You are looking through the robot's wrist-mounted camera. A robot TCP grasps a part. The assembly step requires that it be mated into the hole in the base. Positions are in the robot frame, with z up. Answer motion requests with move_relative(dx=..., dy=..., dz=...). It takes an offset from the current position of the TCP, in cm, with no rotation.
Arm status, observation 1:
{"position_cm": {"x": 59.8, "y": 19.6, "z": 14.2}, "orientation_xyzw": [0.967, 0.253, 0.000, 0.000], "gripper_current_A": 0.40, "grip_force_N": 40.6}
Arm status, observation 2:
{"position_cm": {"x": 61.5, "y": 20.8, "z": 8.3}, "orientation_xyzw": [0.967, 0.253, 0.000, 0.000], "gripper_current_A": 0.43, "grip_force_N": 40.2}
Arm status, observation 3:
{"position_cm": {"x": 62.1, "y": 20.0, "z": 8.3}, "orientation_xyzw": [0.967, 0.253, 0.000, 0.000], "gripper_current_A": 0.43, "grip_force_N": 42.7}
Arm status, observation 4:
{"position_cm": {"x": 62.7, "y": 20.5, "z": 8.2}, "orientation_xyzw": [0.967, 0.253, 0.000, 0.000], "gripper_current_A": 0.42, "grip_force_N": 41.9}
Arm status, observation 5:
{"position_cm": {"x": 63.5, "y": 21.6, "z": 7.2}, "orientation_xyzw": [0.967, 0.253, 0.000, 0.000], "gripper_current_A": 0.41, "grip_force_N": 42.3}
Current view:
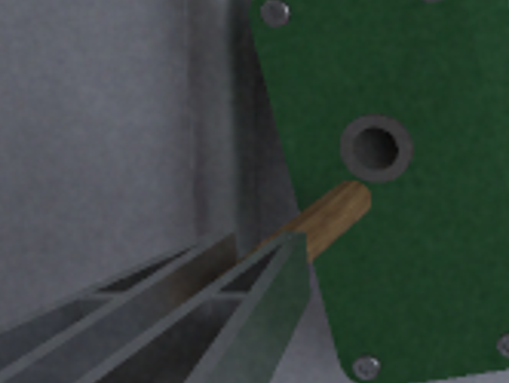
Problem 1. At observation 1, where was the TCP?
{"x": 59.8, "y": 19.6, "z": 14.2}
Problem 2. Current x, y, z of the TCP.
{"x": 63.5, "y": 21.6, "z": 7.2}
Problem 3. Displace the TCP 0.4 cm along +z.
move_relative(dx=0.0, dy=0.0, dz=0.4)
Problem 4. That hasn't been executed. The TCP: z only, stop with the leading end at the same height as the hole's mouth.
move_relative(dx=0.0, dy=0.0, dz=-1.0)
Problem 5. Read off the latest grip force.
42.3 N
